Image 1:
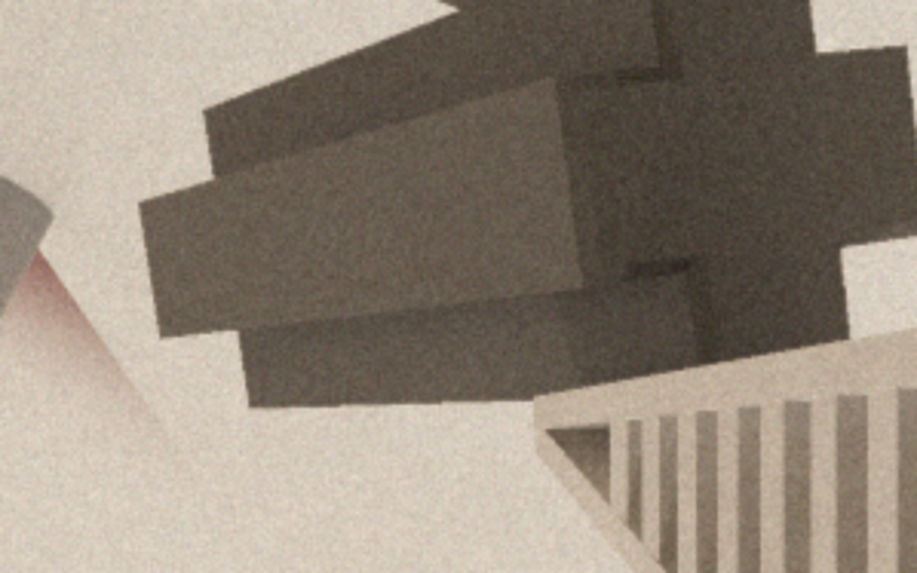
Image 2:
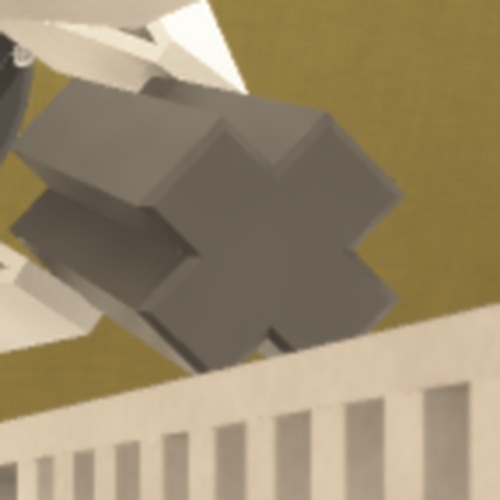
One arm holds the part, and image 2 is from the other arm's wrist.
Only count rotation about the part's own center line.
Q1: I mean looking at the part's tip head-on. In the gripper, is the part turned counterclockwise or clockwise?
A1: Clockwise
